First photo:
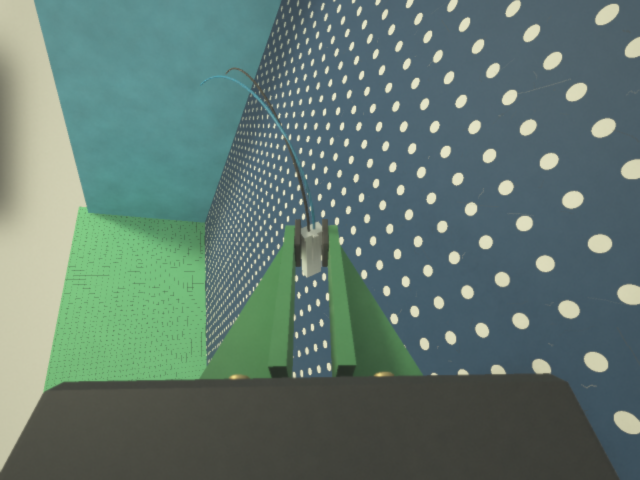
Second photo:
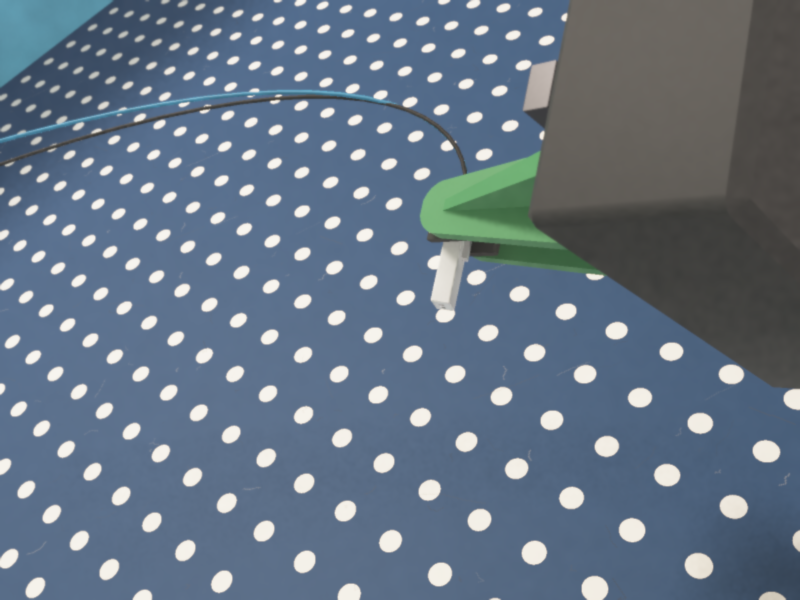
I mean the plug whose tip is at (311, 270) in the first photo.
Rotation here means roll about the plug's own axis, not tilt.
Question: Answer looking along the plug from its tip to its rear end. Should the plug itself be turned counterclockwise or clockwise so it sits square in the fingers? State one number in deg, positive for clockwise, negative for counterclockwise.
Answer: -29
